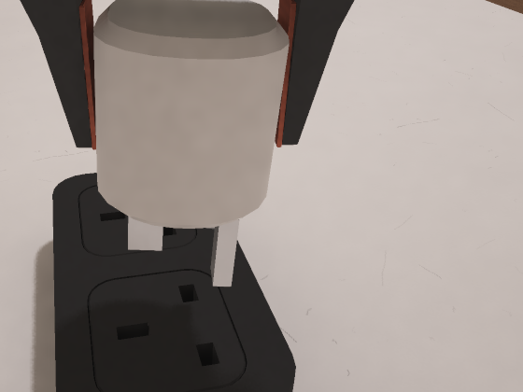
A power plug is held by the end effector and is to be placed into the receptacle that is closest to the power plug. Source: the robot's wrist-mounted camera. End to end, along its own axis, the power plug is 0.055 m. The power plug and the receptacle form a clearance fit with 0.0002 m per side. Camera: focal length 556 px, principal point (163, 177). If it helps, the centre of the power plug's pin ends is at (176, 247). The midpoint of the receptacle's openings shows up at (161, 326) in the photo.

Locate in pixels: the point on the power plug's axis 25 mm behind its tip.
(182, 154)
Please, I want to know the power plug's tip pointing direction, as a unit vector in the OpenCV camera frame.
[-0.04, 0.87, 0.49]
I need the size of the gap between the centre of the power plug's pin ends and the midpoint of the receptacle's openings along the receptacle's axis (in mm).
25
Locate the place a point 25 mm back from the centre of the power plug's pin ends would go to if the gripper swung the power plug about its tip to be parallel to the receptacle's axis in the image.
(176, 155)
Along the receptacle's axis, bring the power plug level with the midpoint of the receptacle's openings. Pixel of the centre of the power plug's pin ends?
(177, 323)
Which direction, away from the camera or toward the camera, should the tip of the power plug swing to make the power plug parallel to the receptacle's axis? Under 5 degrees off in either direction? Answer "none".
none
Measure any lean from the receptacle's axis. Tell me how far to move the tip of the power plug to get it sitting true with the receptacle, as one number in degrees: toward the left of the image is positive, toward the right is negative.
-3.1°
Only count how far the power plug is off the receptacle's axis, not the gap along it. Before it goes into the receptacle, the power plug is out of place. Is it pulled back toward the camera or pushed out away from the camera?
Pushed out
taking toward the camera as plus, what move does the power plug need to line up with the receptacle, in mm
+1 mm
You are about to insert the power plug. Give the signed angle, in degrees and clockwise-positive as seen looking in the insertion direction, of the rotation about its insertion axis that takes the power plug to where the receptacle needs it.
-10.4°
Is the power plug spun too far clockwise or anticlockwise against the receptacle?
clockwise
